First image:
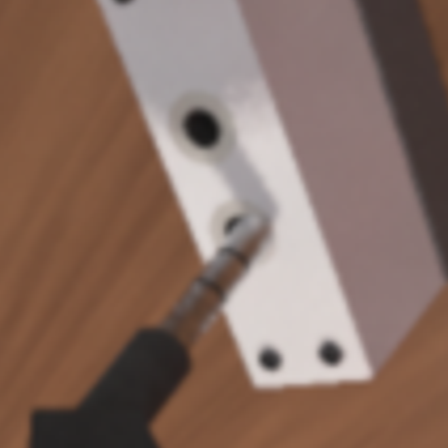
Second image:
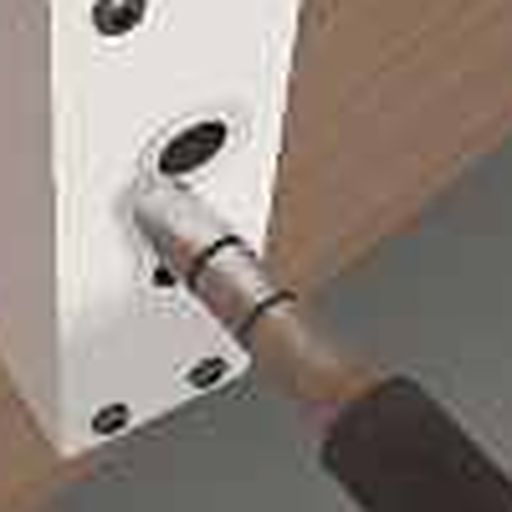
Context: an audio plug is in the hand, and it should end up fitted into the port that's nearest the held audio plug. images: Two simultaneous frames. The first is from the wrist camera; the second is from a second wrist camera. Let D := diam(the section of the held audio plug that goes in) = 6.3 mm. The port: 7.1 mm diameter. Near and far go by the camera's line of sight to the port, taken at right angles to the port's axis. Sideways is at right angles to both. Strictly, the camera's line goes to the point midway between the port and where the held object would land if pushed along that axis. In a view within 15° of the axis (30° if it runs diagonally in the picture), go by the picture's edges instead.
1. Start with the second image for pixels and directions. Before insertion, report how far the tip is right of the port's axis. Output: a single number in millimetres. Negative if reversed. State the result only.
-5.4
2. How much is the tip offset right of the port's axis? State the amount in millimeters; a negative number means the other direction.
-5.4
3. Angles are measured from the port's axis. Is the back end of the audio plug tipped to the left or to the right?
right
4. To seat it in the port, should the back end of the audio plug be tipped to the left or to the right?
left
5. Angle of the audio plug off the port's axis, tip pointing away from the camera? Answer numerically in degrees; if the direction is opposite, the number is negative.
7
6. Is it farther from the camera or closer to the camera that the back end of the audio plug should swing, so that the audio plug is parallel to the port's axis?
farther
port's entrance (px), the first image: (242, 234)
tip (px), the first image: (259, 228)
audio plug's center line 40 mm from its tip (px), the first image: (127, 397)
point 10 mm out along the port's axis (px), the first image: (213, 262)
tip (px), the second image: (155, 202)
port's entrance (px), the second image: (192, 148)
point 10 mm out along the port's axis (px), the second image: (250, 234)
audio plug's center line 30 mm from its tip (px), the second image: (369, 424)
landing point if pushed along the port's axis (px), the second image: (140, 179)
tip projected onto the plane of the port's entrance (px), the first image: (266, 221)
